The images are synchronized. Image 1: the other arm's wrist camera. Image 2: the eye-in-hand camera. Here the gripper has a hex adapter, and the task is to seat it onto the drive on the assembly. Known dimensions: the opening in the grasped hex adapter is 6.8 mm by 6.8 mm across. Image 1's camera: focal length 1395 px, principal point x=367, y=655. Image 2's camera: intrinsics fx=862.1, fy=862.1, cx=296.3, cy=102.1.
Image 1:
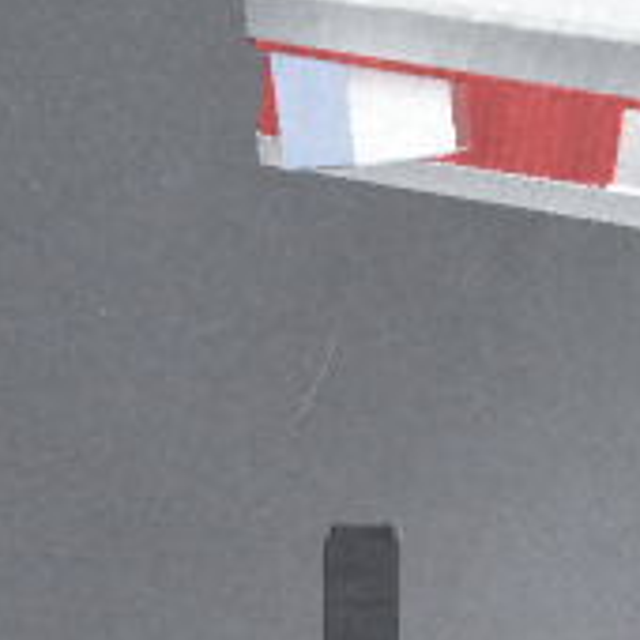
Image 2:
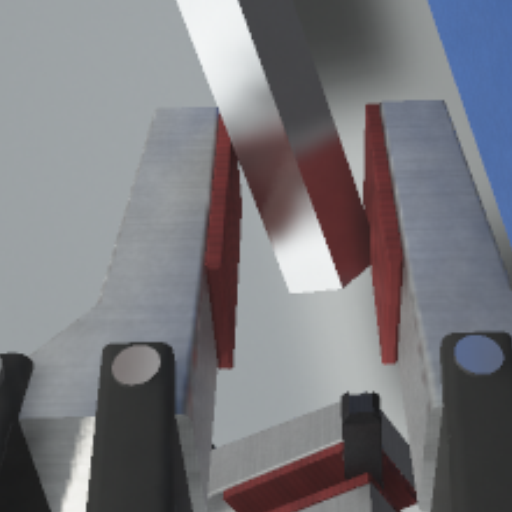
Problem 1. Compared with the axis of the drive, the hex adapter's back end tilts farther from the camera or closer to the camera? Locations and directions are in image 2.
farther
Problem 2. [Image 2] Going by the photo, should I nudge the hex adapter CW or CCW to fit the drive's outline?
Nudge it 15.3° CW.
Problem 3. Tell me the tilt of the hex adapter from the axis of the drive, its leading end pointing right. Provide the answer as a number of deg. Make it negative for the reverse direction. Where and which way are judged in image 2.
+14.7
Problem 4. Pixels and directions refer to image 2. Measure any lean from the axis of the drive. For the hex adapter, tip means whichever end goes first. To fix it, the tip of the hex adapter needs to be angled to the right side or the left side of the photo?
It needs to be angled to the left side.
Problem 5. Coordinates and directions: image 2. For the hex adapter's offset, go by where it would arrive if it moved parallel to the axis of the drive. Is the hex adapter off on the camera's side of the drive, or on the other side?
the camera's side
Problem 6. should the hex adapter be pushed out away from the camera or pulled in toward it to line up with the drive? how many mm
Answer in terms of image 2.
pushed out away from the camera, 1.5 mm
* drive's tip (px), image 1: x=361, y=526
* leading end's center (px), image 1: x=380, y=160
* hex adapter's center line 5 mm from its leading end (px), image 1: x=373, y=93
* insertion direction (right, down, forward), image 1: [0.00, 0.99, 0.12]
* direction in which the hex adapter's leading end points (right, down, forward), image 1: [0.12, 0.92, 0.37]
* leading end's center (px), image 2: x=329, y=264
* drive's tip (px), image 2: x=360, y=403
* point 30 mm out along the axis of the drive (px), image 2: x=353, y=253
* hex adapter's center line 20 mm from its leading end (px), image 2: x=285, y=143
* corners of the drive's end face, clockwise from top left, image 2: x=344, y=391, x=376, y=390, x=377, y=415, x=344, y=416
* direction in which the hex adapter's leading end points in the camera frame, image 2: [0.32, 0.89, 0.32]
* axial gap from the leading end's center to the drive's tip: 29.3 mm
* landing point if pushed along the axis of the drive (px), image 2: x=339, y=411
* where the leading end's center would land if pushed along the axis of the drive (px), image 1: x=380, y=527
